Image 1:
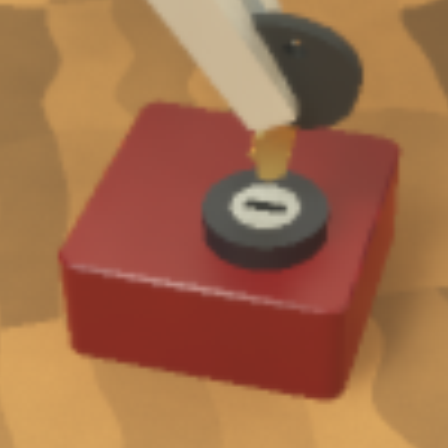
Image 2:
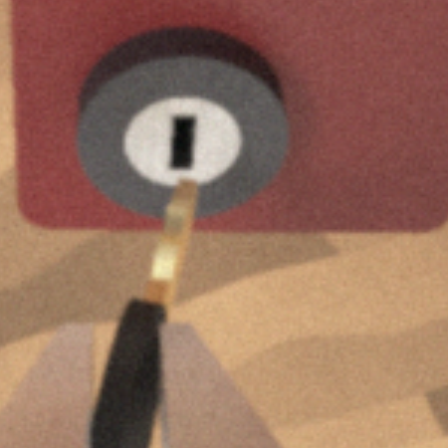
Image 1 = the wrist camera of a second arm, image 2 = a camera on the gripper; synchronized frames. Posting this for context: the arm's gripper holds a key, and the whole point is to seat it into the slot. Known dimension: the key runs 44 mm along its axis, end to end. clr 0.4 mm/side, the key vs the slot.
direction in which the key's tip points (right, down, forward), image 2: [0.24, -0.76, 0.60]

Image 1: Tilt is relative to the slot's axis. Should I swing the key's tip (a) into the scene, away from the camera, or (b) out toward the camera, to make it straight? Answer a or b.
b
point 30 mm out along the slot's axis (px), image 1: (264, 80)
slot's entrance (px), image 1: (265, 206)
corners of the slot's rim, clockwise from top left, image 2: (172, 114), (197, 115), (192, 169), (168, 169)
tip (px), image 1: (264, 175)
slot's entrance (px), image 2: (182, 142)
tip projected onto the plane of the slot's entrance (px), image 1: (264, 205)
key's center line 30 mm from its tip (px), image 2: (128, 416)
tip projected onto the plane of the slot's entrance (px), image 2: (185, 141)
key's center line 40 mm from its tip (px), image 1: (298, 39)
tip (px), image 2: (188, 184)
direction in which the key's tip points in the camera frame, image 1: [-0.18, 0.50, 0.85]
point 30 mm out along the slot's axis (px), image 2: (193, 332)
